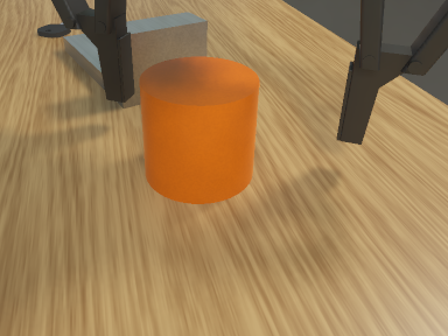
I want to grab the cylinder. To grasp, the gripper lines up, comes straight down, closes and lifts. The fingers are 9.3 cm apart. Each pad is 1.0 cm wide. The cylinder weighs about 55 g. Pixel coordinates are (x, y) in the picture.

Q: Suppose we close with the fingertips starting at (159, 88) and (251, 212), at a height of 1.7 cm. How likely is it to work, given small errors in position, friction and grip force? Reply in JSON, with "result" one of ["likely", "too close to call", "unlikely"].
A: {"result": "likely"}
